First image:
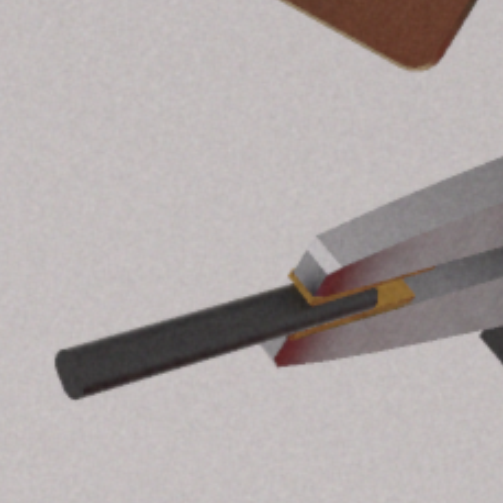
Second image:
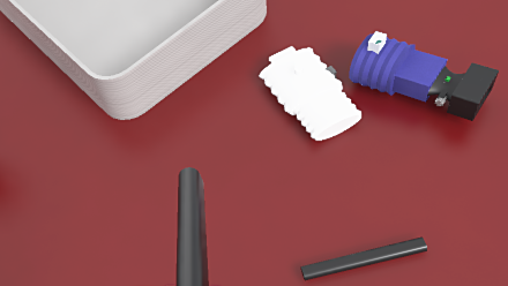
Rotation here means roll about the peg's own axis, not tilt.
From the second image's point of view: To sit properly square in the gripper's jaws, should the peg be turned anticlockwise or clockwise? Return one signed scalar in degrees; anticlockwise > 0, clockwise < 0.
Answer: -22
